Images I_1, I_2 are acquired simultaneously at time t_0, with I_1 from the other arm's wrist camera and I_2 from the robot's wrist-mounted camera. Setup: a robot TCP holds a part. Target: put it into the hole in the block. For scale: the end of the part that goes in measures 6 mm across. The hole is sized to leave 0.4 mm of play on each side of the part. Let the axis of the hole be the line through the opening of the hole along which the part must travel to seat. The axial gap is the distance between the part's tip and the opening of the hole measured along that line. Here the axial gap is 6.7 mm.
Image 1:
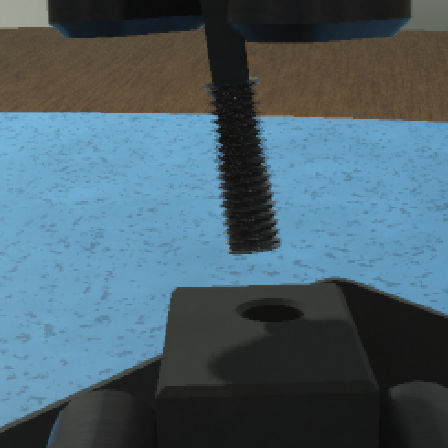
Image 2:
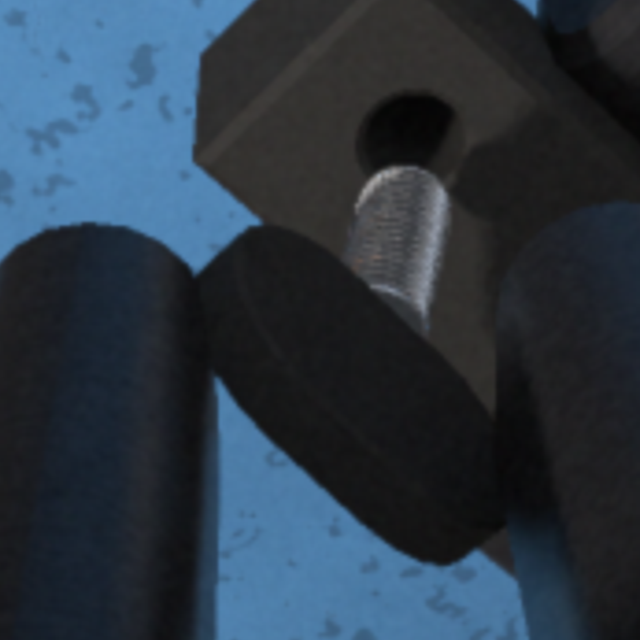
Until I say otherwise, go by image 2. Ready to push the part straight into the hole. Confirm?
Not yet. Tilt the part's back end 9° to the right and 2° further from the camera, pivoting on its leading end. Shift the part 1.4 mm to the right and 1.3 mm nearer to the camera. Then slide it straight in.
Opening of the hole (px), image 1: [272, 309]
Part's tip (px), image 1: [254, 249]
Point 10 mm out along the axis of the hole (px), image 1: [271, 218]
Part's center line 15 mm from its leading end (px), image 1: [234, 106]
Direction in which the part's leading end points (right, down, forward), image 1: [0.14, 0.98, 0.15]
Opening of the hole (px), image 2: [416, 144]
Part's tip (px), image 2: [405, 207]
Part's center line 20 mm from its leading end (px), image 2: [369, 352]
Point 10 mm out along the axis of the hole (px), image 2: [427, 205]
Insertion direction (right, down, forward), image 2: [0.03, -0.31, 0.95]
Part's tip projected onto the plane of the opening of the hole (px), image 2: [399, 166]
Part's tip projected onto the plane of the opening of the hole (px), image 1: [255, 310]
